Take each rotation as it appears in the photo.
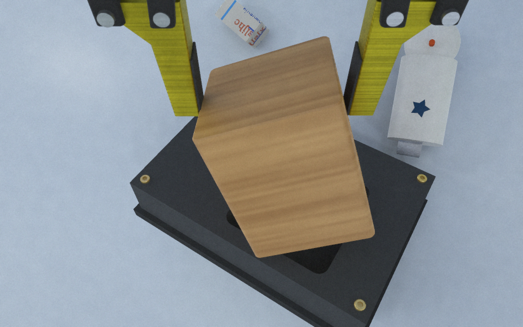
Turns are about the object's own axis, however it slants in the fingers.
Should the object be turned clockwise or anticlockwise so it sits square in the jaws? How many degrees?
2.4° anticlockwise
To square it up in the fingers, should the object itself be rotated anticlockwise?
yes
